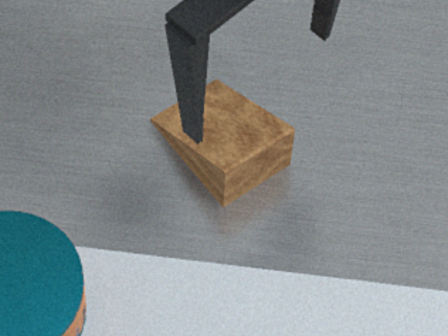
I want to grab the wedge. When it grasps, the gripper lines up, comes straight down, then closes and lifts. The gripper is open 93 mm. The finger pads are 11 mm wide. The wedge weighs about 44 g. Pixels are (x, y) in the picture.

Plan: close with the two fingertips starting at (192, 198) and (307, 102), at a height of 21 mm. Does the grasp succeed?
Yes
